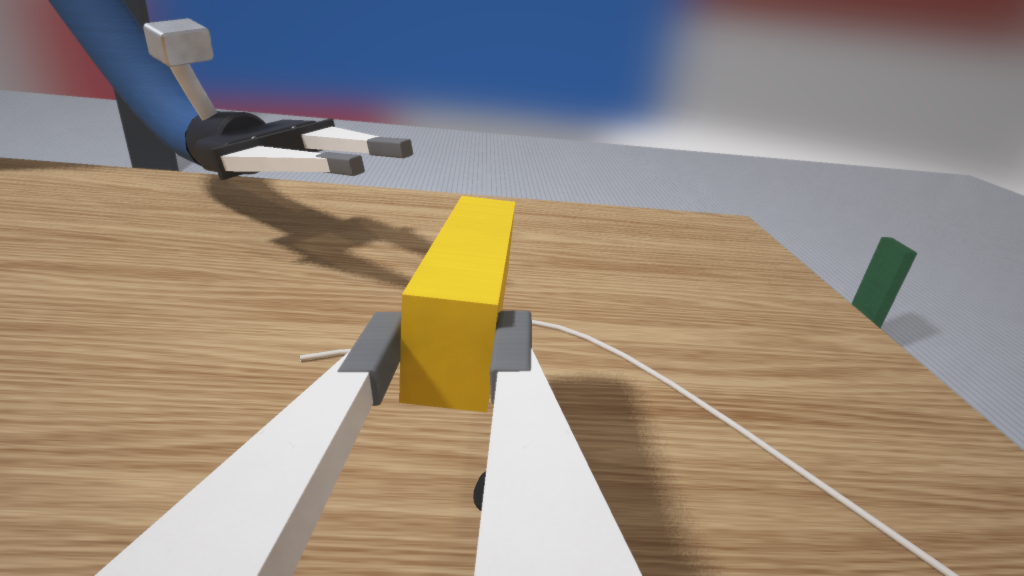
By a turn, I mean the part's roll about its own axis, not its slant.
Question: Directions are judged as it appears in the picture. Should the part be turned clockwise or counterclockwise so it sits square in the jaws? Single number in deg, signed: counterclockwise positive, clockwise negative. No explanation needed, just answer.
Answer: 7.3
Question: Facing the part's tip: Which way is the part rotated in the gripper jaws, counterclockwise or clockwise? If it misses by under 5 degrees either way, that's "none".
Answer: Counterclockwise
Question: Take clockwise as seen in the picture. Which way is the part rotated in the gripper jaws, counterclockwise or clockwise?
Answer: Clockwise
